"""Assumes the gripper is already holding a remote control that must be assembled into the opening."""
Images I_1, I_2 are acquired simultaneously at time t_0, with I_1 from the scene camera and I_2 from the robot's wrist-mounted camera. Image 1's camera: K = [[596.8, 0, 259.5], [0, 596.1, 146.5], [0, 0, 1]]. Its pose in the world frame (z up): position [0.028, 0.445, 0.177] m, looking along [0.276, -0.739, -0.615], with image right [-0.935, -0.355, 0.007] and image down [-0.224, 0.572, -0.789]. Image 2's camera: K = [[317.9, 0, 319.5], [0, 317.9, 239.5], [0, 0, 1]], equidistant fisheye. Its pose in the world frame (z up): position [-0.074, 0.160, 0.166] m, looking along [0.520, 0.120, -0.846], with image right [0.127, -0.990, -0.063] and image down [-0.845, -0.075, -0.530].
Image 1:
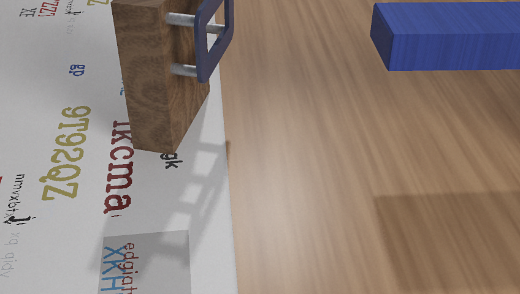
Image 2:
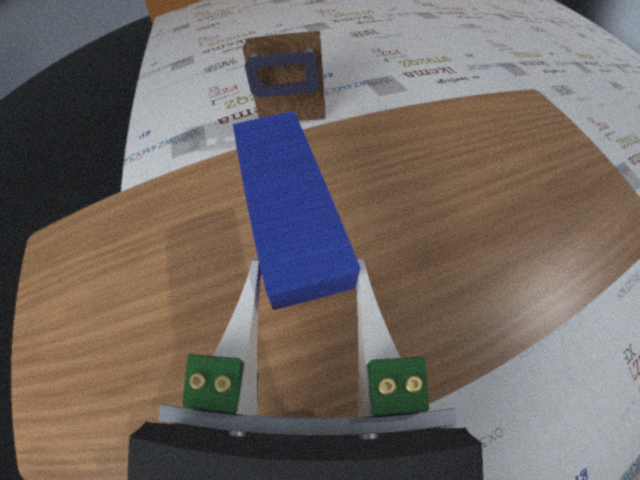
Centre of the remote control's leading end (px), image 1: (379, 35)
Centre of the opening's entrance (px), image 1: (218, 26)
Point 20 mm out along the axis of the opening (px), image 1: (261, 31)
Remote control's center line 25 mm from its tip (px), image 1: (438, 35)
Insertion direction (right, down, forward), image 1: [-0.97, -0.15, 0.18]
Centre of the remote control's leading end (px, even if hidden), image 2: (265, 127)
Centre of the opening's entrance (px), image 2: (281, 75)
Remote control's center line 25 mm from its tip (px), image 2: (273, 156)
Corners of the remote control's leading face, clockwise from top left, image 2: (234, 124), (292, 111), (294, 131), (238, 143)
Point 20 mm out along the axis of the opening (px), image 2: (279, 88)
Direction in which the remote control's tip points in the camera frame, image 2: [-0.29, -0.81, 0.52]
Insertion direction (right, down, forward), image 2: [0.00, -0.85, 0.53]
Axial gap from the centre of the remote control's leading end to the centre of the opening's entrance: 71.4 mm
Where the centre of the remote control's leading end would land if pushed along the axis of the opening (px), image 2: (277, 69)
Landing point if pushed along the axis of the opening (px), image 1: (216, 17)
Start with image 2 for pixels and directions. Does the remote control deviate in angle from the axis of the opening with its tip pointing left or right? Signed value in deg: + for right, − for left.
-16
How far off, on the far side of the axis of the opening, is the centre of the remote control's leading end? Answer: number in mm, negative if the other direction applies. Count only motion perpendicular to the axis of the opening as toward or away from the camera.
-4.7
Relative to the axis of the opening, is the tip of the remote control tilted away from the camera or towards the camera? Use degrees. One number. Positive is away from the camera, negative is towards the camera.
+5
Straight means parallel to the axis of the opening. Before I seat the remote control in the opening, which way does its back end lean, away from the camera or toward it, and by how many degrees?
Toward the camera, by 5 degrees.
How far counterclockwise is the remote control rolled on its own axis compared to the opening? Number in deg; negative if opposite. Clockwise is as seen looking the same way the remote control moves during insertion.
-4
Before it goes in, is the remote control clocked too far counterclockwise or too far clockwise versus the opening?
clockwise
